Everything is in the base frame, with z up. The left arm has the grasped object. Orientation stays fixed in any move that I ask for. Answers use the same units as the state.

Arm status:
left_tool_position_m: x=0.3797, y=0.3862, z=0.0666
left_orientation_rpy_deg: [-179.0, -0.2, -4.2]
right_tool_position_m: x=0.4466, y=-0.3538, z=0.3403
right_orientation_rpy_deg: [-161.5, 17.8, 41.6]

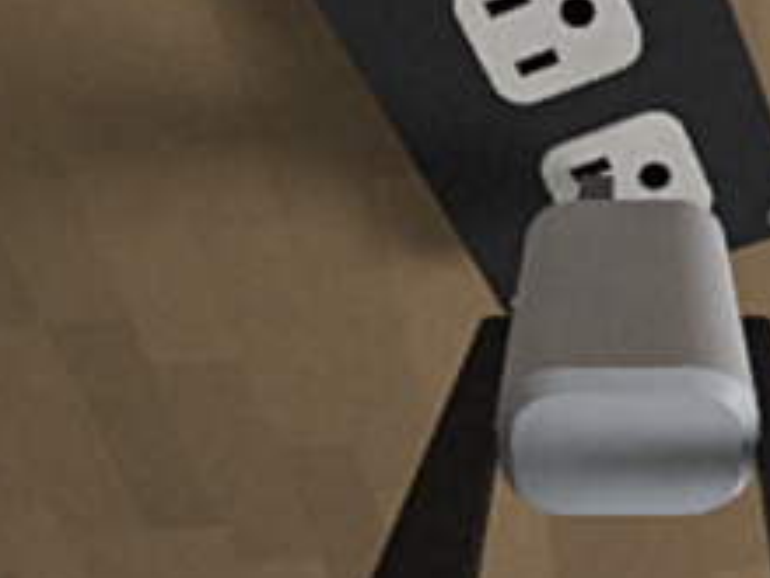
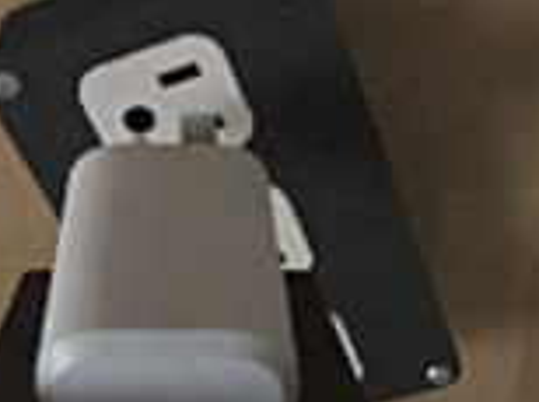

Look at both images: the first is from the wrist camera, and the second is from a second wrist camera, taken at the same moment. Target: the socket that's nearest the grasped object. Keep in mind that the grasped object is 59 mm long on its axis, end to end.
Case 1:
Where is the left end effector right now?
x=0.3797, y=0.3862, z=0.0666
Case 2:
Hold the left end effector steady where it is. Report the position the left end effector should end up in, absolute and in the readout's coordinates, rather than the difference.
x=0.3797, y=0.3862, z=0.0666
